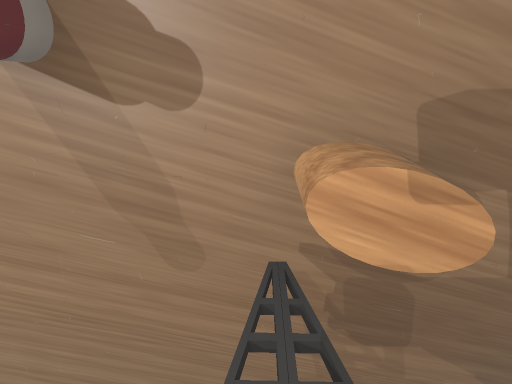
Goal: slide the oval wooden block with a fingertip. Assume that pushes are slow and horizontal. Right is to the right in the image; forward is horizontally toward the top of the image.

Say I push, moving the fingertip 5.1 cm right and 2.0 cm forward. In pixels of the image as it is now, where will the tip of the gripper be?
(376, 238)

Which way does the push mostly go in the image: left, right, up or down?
right

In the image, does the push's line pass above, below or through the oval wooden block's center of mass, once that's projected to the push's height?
Below it

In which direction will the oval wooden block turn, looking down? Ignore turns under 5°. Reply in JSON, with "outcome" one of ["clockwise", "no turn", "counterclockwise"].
{"outcome": "counterclockwise"}
